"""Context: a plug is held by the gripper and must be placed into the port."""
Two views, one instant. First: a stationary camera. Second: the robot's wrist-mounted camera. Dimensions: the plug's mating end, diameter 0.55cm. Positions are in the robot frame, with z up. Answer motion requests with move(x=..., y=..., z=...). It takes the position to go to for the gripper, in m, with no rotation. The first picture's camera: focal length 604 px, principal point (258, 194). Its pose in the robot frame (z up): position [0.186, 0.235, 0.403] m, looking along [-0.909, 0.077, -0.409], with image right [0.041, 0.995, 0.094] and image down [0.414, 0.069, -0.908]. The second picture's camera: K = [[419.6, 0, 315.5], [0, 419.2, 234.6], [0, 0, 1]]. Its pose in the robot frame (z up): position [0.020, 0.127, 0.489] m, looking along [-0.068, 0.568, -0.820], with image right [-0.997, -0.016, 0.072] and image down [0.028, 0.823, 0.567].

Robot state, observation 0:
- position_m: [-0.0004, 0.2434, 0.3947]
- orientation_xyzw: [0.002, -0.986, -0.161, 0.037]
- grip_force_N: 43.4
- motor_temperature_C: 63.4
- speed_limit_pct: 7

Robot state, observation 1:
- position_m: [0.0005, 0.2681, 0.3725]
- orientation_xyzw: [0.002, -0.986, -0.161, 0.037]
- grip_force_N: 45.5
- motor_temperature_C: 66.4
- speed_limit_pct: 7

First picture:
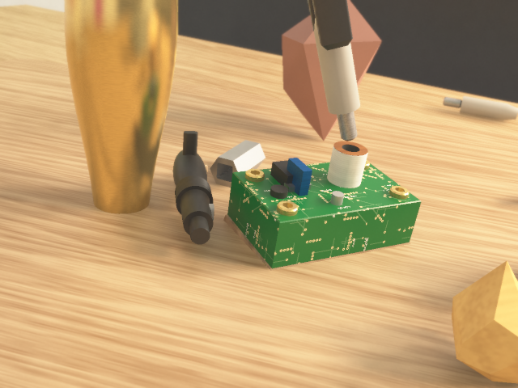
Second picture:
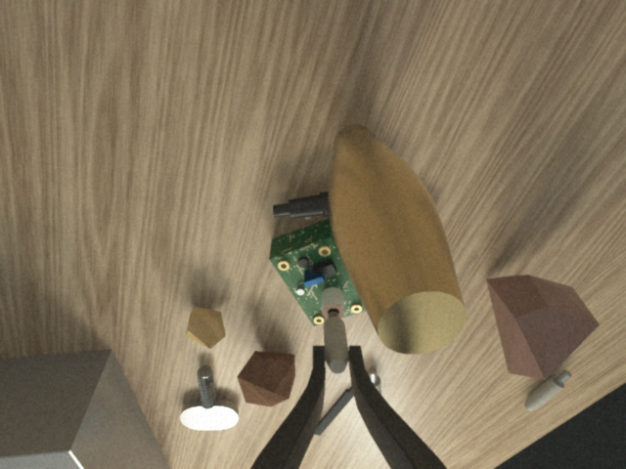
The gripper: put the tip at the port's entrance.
move(x=0.0001, y=0.2692, z=0.3689)

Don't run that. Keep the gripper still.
move(x=0.0005, y=0.2681, z=0.3725)

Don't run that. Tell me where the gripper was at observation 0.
[-0.0004, 0.2434, 0.3947]

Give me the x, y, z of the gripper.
[0.0005, 0.2681, 0.3725]
